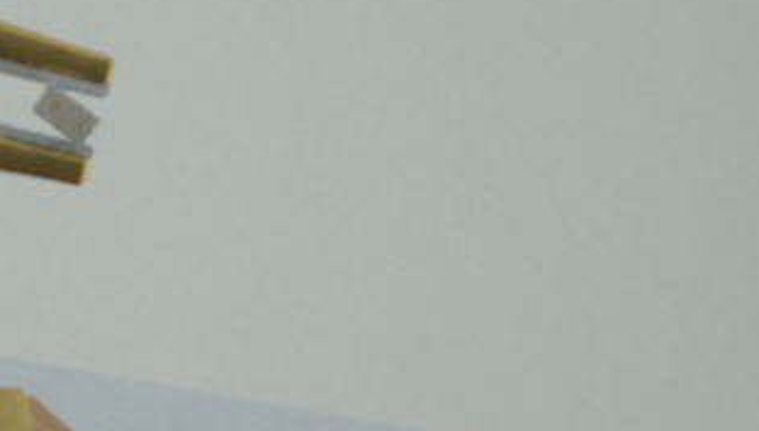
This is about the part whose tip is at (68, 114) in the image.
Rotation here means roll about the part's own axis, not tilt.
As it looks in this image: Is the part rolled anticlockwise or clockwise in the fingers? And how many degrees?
Clockwise, 22°
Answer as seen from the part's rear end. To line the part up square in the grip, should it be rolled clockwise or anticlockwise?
Clockwise
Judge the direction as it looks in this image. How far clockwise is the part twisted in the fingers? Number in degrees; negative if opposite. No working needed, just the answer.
22
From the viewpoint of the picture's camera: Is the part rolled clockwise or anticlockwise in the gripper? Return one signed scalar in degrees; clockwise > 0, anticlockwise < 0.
22
